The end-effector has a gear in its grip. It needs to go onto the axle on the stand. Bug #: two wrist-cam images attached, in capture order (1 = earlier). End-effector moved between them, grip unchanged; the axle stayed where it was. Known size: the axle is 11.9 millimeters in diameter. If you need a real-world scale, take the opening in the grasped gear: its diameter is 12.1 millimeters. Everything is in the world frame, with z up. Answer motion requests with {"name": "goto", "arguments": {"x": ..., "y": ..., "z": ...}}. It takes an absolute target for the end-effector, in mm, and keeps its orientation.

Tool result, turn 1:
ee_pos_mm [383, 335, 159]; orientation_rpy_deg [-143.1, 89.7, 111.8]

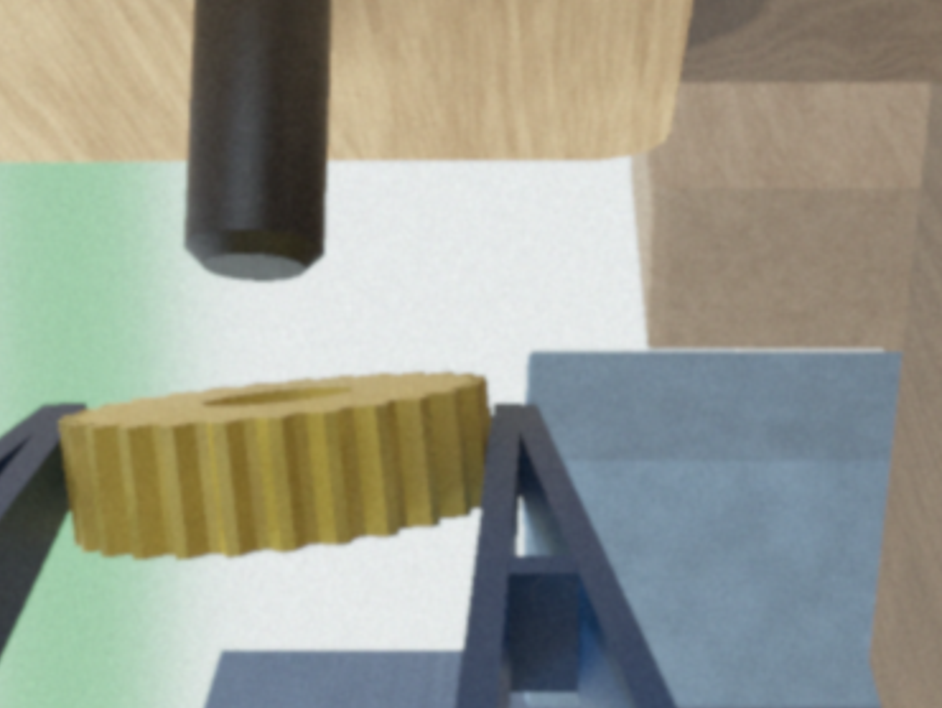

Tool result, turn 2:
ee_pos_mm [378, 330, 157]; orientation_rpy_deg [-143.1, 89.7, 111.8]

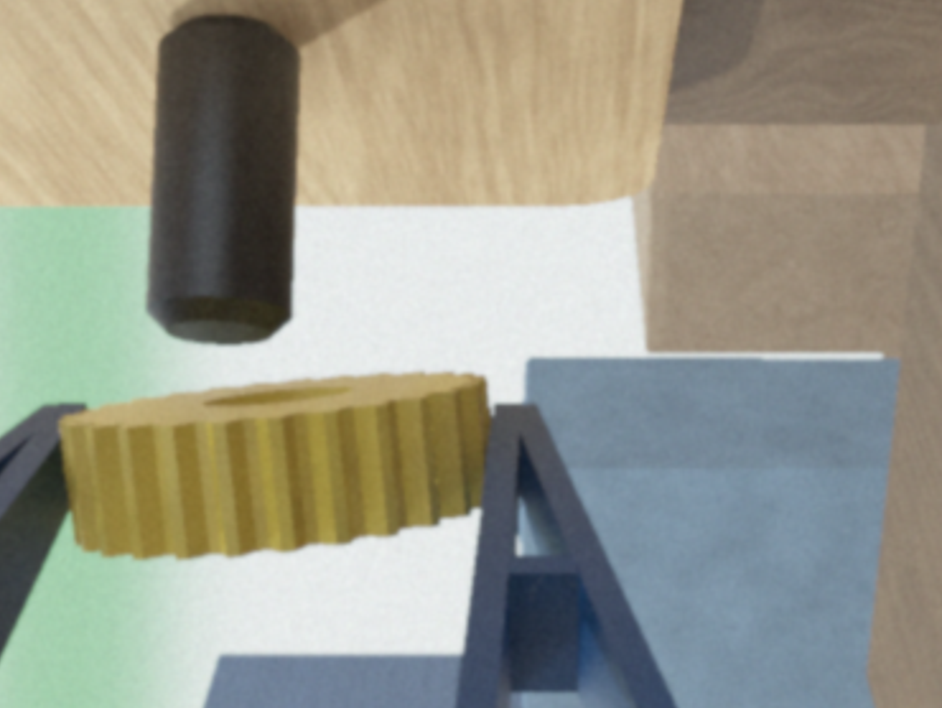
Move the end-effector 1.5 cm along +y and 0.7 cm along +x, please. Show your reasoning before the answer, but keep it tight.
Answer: Now at [378, 330, 157]
Move by [7, 15, 0]
x: 378 + 7 = 385
y: 330 + 15 = 345
z: 157 + 0 = 157
Answer: {"name": "goto", "arguments": {"x": 385, "y": 345, "z": 157}}

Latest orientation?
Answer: [-143.1, 89.7, 111.8]

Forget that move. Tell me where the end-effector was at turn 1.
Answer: [383, 335, 159]

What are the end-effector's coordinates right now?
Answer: [378, 330, 157]
